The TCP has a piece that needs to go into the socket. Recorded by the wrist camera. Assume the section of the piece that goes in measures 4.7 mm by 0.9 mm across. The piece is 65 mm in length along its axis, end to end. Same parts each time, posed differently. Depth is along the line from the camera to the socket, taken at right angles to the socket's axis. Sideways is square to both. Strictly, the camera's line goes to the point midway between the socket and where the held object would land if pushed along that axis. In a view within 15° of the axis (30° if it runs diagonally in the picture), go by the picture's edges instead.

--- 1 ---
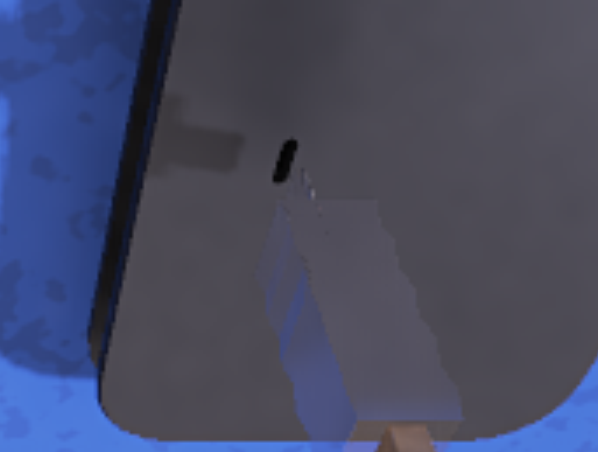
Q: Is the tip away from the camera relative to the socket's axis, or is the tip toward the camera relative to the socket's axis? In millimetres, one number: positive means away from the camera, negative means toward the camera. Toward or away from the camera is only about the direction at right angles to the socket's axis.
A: 0.0
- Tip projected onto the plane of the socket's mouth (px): (285, 161)

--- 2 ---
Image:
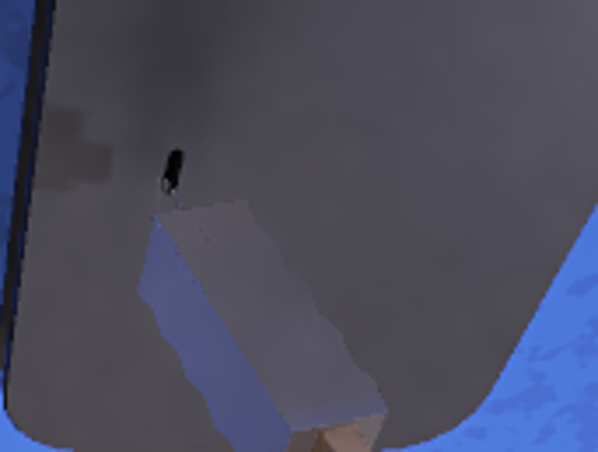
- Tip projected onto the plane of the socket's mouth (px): (151, 172)
